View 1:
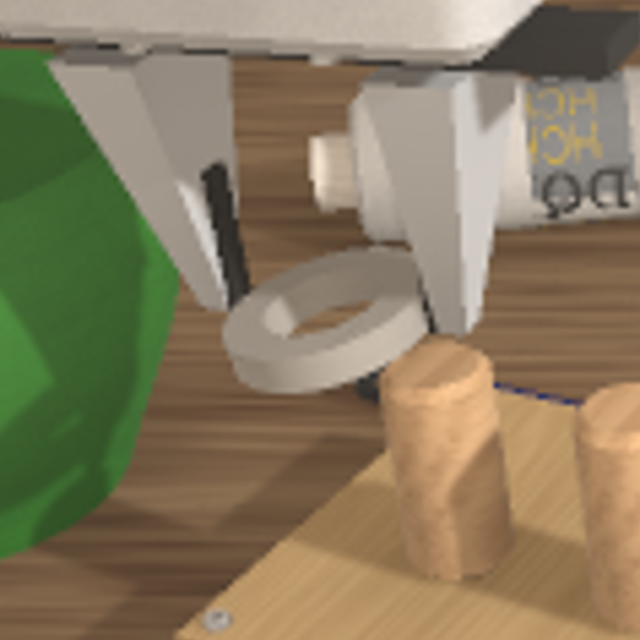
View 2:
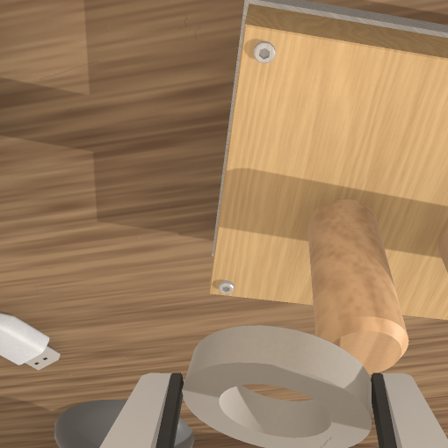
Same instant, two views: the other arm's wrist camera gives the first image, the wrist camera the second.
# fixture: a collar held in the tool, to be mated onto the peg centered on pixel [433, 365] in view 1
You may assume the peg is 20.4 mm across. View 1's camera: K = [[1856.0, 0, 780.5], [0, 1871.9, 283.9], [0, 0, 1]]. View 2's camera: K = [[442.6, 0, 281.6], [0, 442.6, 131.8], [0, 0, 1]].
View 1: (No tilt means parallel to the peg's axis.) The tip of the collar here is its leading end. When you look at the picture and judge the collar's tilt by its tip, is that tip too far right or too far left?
The tip is too far right.
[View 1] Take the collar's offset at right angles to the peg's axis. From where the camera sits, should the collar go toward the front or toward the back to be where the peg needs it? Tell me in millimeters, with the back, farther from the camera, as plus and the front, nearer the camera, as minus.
-9.0 mm
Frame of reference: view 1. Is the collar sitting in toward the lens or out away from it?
out
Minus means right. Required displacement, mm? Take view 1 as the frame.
-15.9 mm
